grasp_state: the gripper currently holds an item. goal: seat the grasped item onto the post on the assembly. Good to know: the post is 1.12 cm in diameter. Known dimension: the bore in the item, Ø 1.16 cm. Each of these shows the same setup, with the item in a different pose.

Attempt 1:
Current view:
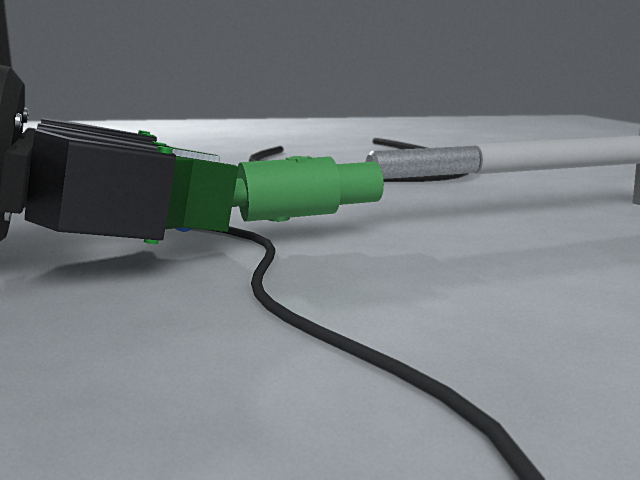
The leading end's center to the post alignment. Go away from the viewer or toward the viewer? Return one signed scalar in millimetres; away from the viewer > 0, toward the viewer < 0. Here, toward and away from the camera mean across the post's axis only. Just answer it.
6.5
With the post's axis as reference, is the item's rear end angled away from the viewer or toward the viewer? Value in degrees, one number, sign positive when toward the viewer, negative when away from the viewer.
-2
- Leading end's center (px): [376, 181]
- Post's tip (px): [369, 165]

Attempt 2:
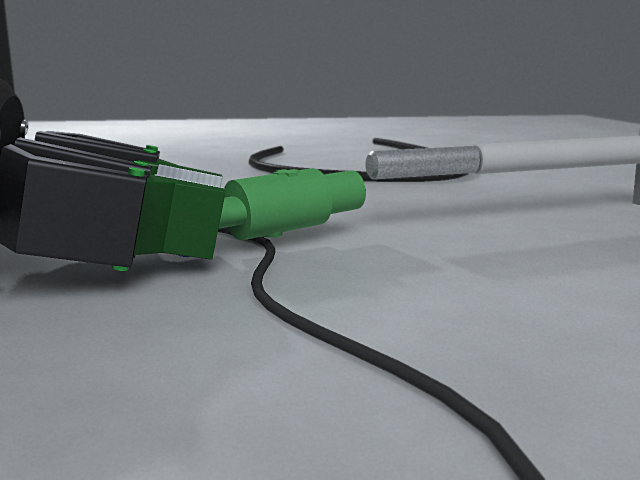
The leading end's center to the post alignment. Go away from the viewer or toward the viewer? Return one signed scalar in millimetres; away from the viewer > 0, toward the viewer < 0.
-1.8
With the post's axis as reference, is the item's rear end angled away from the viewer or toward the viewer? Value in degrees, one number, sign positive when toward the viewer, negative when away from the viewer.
15
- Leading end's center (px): [354, 189]
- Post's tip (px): [369, 165]

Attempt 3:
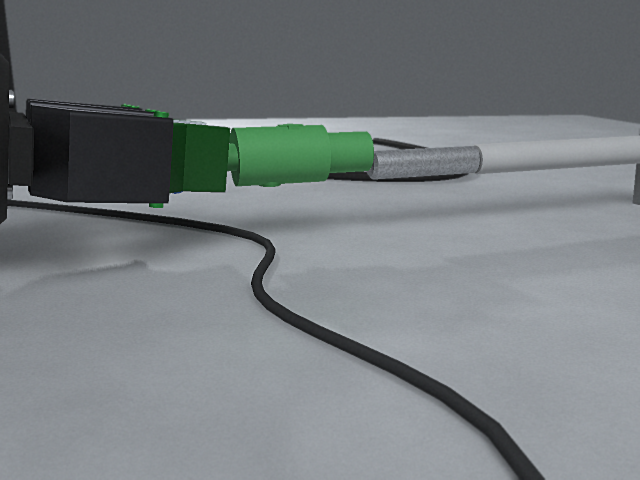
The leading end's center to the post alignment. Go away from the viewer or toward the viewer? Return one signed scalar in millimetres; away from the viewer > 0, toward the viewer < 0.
1.0
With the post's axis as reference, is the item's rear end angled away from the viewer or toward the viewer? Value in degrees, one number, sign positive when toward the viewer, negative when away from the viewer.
-2
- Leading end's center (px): [367, 151]
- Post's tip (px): [369, 165]

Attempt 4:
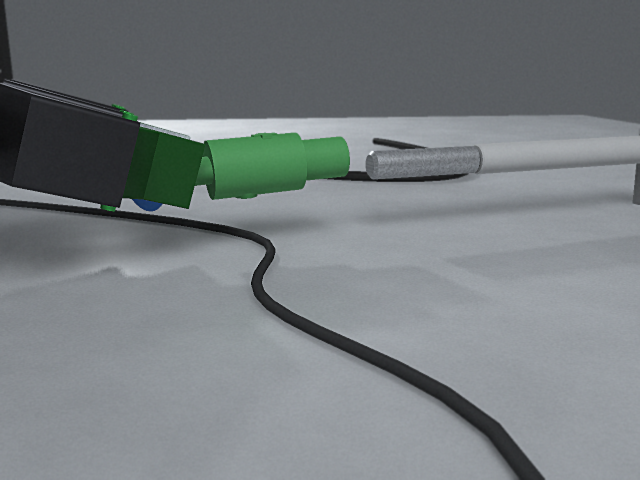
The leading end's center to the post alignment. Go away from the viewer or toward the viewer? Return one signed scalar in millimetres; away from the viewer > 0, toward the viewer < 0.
0.5
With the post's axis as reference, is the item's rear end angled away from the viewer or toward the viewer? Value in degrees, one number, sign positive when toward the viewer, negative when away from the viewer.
1
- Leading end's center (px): [342, 156]
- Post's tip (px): [369, 165]

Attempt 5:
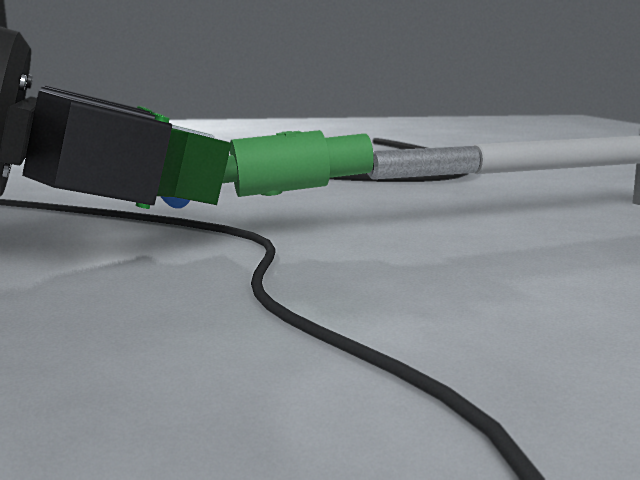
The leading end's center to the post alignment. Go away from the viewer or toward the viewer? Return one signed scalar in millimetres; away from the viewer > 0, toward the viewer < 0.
0.8
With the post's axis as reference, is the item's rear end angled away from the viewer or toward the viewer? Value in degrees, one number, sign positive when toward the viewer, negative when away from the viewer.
-6
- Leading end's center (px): [367, 153]
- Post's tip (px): [369, 165]
